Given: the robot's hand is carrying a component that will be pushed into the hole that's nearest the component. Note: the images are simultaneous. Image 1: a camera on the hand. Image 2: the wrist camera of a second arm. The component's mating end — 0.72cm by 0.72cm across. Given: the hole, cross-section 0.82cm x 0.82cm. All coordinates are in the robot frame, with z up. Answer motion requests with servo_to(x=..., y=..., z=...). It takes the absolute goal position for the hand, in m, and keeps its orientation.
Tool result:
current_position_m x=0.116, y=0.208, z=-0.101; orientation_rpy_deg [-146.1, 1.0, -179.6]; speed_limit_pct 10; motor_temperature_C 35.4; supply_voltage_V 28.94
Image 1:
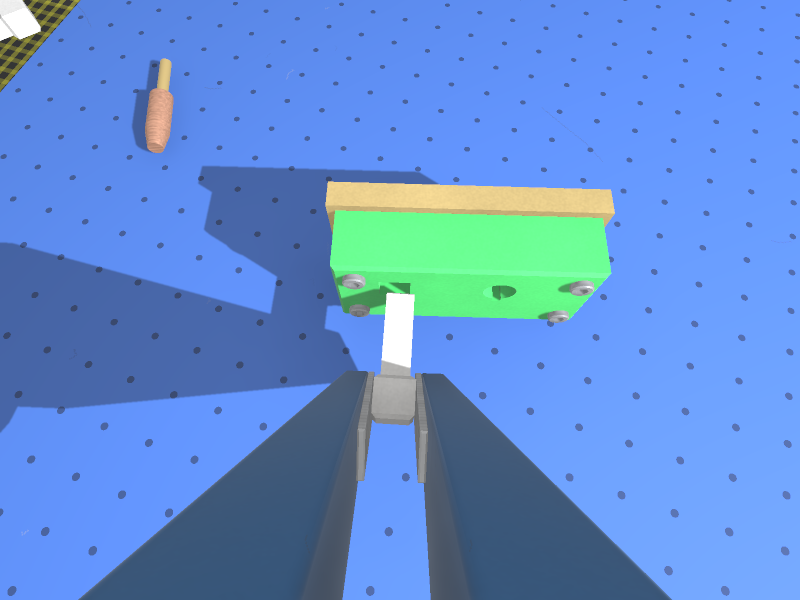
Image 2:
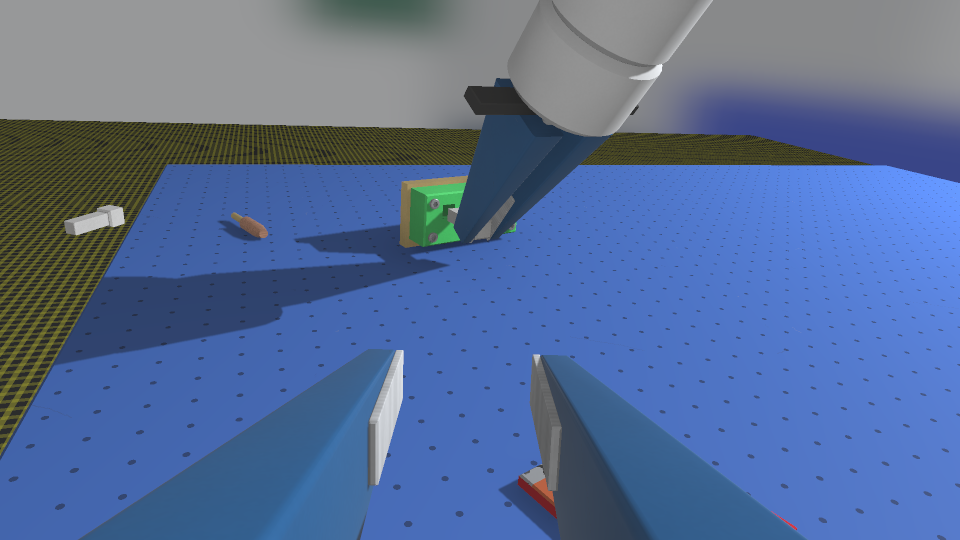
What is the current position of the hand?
x=0.116, y=0.208, z=-0.101
